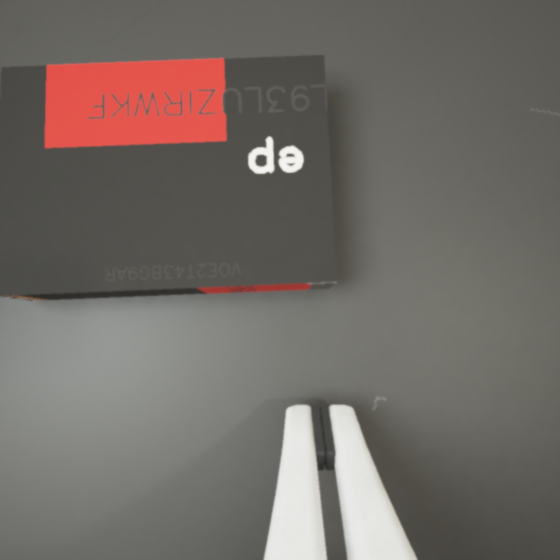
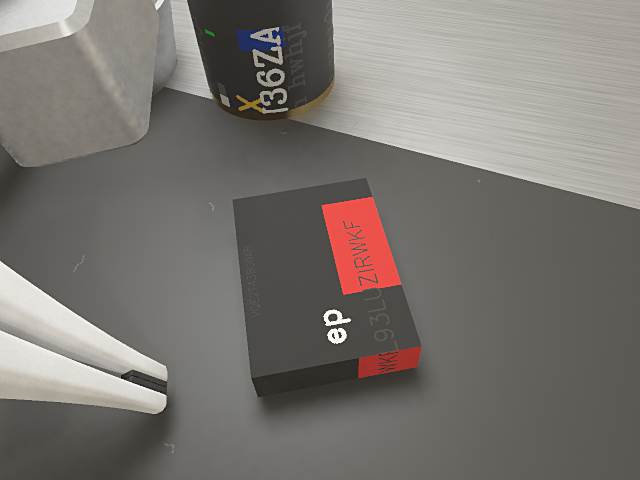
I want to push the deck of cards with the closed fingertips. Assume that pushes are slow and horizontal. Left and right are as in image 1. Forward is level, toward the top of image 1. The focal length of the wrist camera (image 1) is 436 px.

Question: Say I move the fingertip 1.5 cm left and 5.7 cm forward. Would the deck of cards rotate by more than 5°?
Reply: Yes
